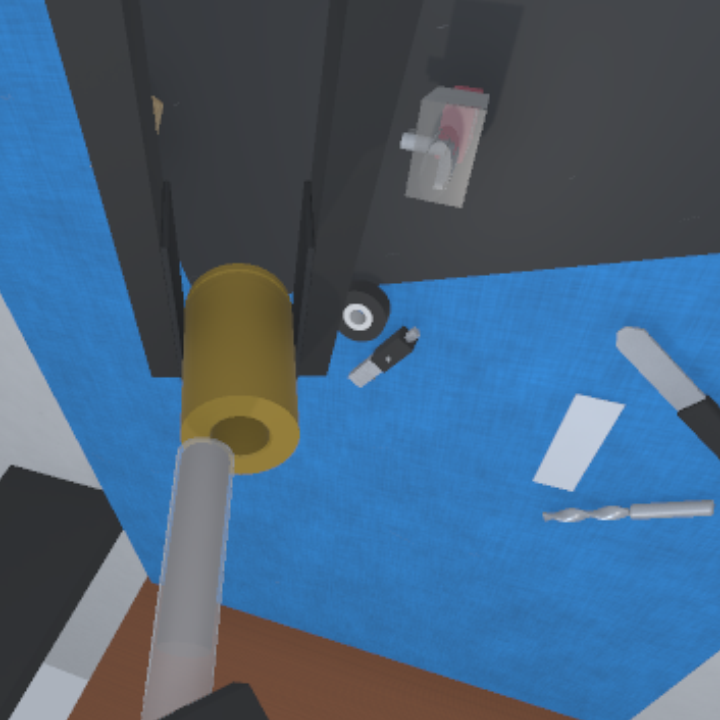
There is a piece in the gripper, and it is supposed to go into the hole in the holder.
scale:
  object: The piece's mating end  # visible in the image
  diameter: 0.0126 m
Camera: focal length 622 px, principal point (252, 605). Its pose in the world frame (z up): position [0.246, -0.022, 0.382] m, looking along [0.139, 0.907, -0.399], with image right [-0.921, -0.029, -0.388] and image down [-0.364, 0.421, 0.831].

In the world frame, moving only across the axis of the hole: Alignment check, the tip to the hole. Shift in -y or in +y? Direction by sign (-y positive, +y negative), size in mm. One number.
-1.5
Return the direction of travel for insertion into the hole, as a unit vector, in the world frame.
[0.41, 0.00, -0.91]
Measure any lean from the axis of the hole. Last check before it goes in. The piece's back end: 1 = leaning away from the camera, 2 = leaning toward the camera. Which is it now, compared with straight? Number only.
1
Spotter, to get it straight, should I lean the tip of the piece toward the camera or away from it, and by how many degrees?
Away from the camera, 5°
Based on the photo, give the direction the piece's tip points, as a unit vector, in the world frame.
[0.32, -0.09, -0.94]
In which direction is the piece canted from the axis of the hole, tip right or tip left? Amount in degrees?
Right, 5°
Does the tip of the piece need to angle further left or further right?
Further left
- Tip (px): (206, 452)
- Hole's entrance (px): (240, 438)
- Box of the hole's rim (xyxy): [210, 418, 269, 457]
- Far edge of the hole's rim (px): (239, 457)
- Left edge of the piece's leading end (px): (180, 450)
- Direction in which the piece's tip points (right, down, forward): [0.07, -0.94, 0.34]
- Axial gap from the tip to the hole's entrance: 5.2 mm
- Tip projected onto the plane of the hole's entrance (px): (206, 433)
